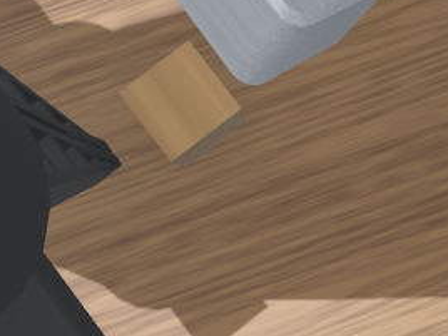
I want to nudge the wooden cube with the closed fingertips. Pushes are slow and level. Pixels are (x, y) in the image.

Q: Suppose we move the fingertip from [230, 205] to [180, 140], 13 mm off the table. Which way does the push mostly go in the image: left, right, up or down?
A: up

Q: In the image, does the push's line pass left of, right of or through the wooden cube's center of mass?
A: Left of it

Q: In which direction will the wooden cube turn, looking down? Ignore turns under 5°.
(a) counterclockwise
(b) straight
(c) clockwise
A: c
